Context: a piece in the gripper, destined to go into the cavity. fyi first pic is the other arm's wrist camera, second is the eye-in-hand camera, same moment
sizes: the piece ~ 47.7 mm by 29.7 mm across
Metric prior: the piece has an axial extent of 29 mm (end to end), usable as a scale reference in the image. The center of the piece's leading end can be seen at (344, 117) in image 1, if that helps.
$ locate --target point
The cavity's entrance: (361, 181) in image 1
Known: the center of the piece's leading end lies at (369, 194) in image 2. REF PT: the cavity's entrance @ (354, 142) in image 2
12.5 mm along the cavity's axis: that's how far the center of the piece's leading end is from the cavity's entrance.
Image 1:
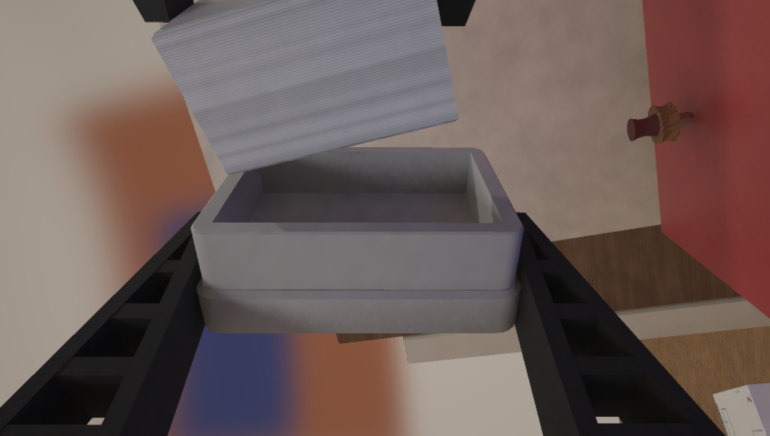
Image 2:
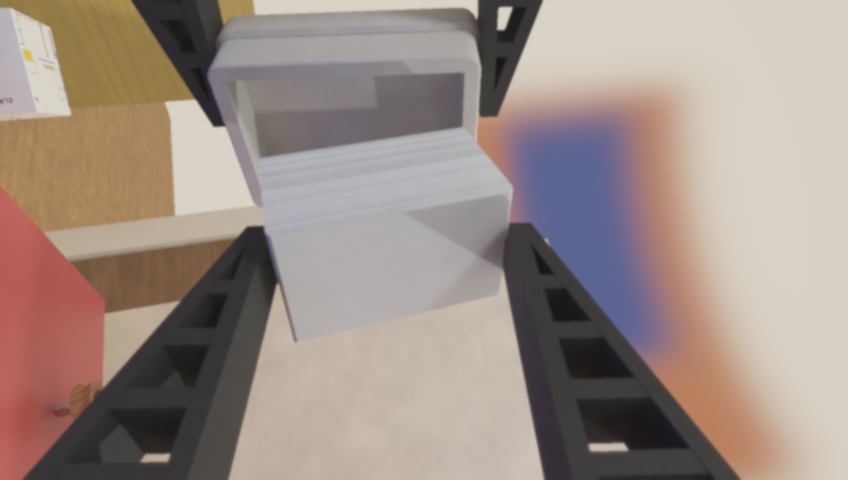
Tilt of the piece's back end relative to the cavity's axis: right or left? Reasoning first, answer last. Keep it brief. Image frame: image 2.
Leading end at (369, 194)
20 mm back along its center line: (389, 242)
If it were straight, that would be at (366, 255)
The difference has a component of 21.8 px right
At about 4.57 px/mm, that's 21.8 / 4.57 = 4.8 mm
Its back end leans asin(4.8 / 20) = 14° that way, so its leading end points left
So: right

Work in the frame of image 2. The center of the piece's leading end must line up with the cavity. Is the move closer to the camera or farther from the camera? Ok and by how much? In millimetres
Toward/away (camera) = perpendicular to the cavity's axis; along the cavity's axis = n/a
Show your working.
Image 2: leading end at (369, 194), cavity at (354, 142)
Image 1: leading end at (344, 117), cavity at (361, 181)
Let g be the gap along the axis, d the offset away from image 2's camera, and s the offset to the right in image 2
s ≈ 4.9 mm
In image 2 it looks 12.1 mm out along the axis: 0.6 g + 0.8 d - 0.02 s = 12.1
In image 1 it looks 14.2 mm out along the axis: 0.91 g + 0.41 d + 0.09 s = 14.2
Solving: g = 12.5 mm, d = 5.9 mm
So: 5.9 mm closer

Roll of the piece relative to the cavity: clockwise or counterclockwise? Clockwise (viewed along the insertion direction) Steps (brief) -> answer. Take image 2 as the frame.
Across its leading end, its midline runs from (274, 211) to (457, 179)
Matched to the cavity, that would run from (275, 214) to (457, 176)
So it's rolled about 2° clockwise
So: clockwise

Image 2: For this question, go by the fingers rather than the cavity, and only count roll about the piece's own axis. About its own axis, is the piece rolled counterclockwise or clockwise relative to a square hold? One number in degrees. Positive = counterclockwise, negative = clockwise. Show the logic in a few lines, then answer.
Across its leading end, its midline runs from (274, 211) to (457, 179)
Square in the fingers, that would run from (274, 209) to (457, 180)
So it's rolled about 1° counterclockwise
So: +1

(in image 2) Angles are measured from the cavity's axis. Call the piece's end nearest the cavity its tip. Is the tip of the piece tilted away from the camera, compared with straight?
Yes

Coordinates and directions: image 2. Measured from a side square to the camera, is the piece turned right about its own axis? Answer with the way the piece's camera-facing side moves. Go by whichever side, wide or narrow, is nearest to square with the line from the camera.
yes
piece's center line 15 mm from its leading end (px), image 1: (321, 51)
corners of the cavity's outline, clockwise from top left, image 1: (257, 151), (470, 152), (503, 222), (211, 222)
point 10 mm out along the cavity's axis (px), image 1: (360, 138)
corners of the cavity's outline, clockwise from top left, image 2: (224, 81), (464, 72), (460, 192), (265, 200)
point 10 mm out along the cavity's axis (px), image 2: (352, 167)
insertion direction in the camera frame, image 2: [-0.03, -0.73, 0.68]
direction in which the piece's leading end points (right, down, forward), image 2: [-0.29, -0.59, 0.75]
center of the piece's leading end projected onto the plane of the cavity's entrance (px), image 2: (371, 162)
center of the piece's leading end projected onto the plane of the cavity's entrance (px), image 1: (346, 169)

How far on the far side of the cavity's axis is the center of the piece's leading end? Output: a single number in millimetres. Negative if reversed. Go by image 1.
+6.9
